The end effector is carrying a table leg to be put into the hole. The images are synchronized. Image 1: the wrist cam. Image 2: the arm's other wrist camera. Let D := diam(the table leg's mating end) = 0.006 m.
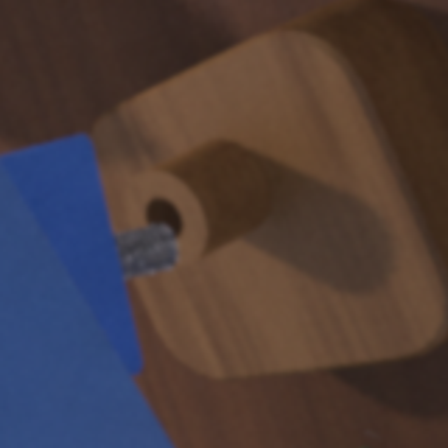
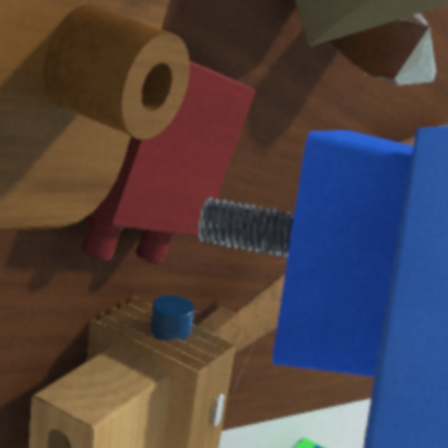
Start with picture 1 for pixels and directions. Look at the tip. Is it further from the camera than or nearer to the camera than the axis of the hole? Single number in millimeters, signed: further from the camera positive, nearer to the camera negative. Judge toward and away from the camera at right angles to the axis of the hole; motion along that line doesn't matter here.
-13
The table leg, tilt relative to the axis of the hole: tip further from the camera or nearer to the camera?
nearer
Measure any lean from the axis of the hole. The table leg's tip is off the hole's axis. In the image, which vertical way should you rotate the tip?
Up
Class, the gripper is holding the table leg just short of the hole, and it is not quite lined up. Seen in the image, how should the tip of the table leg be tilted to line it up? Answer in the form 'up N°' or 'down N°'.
up 14°
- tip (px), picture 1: [165, 247]
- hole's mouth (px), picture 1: [163, 219]
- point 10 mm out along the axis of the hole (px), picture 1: [111, 245]
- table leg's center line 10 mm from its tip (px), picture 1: [93, 261]
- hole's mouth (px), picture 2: [157, 87]
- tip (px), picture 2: [205, 219]
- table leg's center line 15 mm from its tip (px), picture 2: [317, 240]
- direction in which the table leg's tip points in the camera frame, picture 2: [-0.97, -0.19, 0.17]
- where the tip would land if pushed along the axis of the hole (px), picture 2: [122, 183]
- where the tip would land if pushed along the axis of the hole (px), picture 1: [240, 207]
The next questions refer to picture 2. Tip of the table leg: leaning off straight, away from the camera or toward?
Toward
